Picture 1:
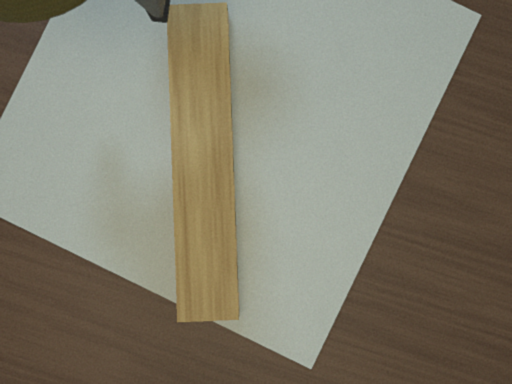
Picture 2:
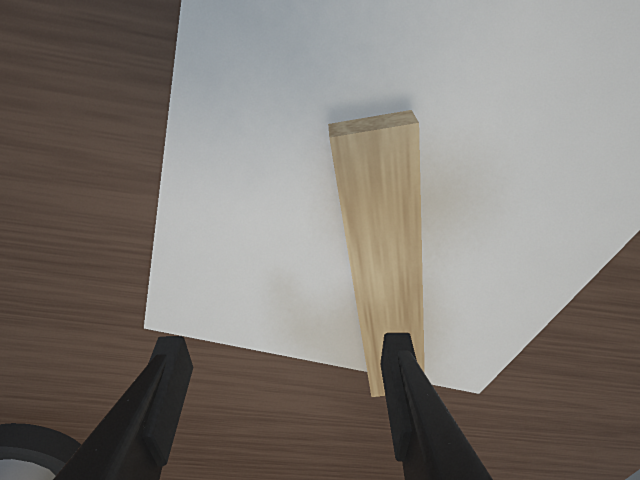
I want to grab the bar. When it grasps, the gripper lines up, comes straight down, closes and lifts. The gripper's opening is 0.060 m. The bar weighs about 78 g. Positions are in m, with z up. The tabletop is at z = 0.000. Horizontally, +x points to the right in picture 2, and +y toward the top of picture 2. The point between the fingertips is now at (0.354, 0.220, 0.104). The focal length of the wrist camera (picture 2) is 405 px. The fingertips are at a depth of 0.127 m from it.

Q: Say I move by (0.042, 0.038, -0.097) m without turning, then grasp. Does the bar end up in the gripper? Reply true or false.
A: true

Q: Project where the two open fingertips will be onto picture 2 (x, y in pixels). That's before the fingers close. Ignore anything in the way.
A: (320, 121) and (453, 119)

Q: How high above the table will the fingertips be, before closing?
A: 0.008 m

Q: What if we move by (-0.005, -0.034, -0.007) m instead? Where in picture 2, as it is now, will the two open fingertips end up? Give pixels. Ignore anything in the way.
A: (196, 394) and (356, 391)

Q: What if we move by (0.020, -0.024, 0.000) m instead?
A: (262, 395) and (433, 392)

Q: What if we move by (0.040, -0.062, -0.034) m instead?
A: (317, 376) and (444, 373)

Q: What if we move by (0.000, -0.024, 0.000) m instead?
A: (203, 396) and (375, 393)

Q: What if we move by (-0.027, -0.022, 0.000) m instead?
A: (123, 394) and (298, 391)

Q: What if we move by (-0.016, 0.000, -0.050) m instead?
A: (178, 252) and (325, 250)

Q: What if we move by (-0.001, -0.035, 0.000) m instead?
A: (204, 413) and (369, 410)

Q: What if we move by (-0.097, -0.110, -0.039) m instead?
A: (68, 424) and (178, 422)
